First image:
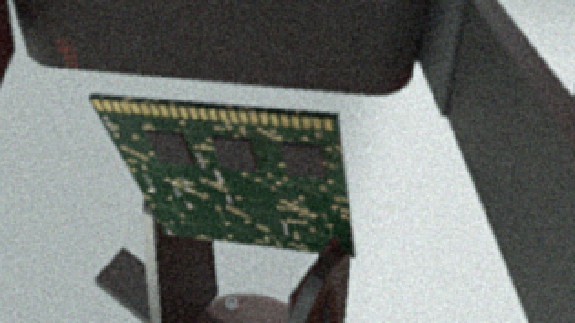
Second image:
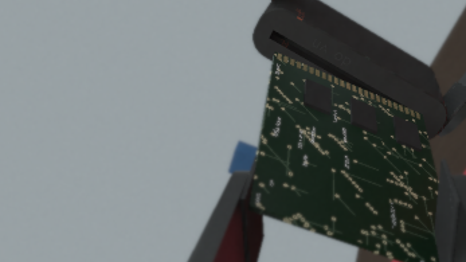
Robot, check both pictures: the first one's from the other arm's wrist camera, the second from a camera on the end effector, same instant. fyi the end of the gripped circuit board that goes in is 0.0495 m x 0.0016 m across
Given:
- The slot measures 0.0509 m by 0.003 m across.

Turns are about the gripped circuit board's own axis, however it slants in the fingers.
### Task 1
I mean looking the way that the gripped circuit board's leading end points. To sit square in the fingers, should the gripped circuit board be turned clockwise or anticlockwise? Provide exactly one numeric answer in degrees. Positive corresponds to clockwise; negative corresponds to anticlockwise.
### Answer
-26

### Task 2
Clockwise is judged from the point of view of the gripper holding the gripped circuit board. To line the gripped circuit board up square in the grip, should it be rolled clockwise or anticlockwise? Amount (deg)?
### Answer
anticlockwise, 26 degrees

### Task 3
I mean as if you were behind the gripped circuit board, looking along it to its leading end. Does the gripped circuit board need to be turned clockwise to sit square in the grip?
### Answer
no

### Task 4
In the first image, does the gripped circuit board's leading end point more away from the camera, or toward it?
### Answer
toward
